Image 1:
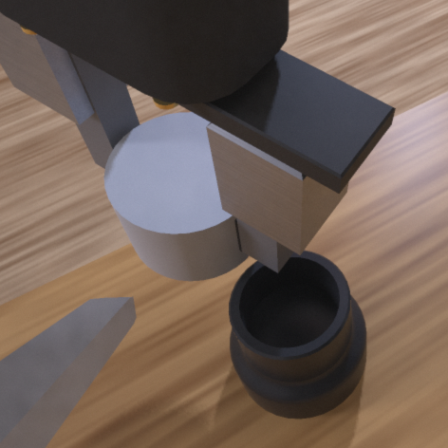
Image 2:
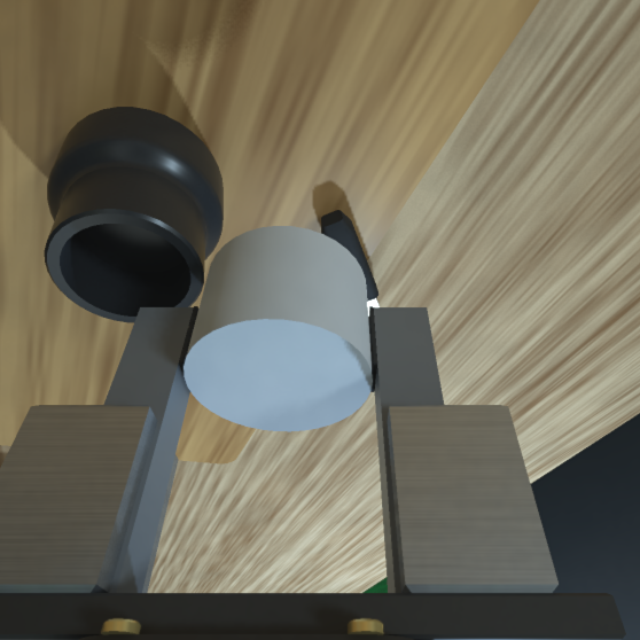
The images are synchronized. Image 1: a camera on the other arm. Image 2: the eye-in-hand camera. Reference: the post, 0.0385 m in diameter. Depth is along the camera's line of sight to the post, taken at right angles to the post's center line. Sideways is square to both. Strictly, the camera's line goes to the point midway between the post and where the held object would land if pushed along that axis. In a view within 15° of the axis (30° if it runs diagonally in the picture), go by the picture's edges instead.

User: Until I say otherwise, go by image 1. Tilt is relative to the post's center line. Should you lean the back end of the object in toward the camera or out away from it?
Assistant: away

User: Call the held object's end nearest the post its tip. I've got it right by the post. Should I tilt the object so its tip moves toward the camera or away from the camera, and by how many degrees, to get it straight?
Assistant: Tip toward the camera, 7°

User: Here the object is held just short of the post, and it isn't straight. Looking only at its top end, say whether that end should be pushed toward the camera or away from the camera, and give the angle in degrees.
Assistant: Away from the camera, 7°

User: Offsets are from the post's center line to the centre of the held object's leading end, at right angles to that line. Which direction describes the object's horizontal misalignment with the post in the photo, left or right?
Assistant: Left

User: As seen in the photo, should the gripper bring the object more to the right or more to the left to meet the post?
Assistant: It should bring it more to the right.

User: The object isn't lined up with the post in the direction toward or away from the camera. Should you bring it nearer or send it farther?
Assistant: Nearer

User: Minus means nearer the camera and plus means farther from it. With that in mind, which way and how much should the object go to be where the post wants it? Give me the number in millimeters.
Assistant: -36.9 mm

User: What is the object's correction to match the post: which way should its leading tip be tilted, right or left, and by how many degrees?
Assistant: Right, 4 degrees

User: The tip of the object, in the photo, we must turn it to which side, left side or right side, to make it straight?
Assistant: right
